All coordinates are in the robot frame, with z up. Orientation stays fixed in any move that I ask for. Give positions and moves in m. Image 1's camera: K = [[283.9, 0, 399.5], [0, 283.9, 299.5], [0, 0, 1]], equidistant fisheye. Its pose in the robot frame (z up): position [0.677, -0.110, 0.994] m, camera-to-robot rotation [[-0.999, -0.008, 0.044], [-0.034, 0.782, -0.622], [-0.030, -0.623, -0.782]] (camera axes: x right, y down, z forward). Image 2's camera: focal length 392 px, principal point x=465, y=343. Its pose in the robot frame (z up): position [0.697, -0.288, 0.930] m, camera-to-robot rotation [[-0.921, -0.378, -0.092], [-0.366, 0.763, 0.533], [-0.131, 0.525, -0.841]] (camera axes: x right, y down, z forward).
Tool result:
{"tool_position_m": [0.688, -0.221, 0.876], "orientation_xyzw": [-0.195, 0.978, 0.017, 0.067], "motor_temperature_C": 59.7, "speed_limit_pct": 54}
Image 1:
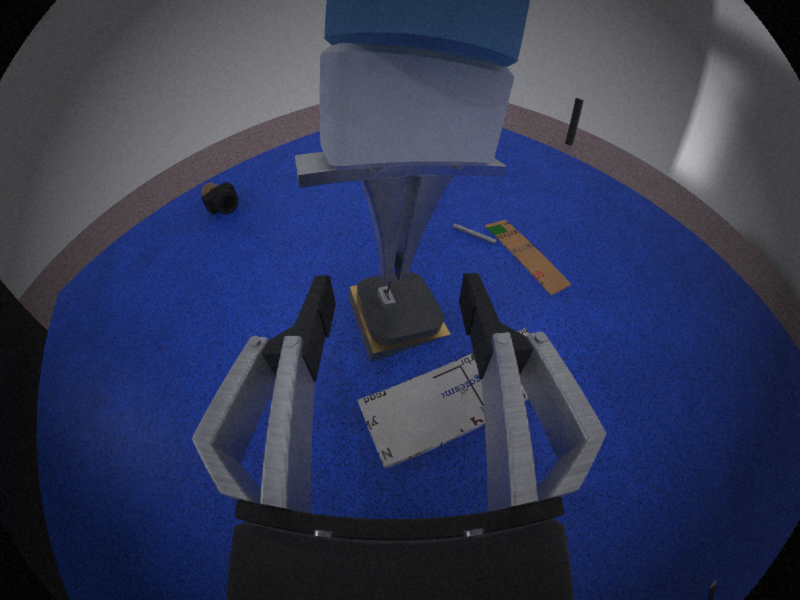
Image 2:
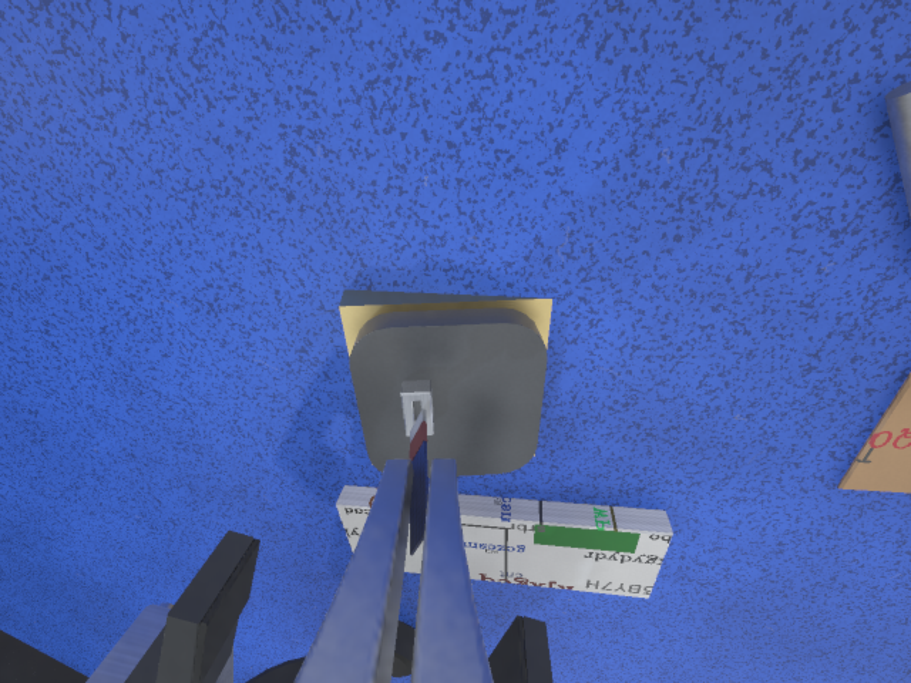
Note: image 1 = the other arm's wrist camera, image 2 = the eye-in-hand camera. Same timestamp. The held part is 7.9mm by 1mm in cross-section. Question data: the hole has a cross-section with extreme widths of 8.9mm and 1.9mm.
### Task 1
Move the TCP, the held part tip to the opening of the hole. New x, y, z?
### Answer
[0.688, -0.221, 0.874]
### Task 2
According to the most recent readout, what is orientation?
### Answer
[-0.195, 0.978, 0.017, 0.067]
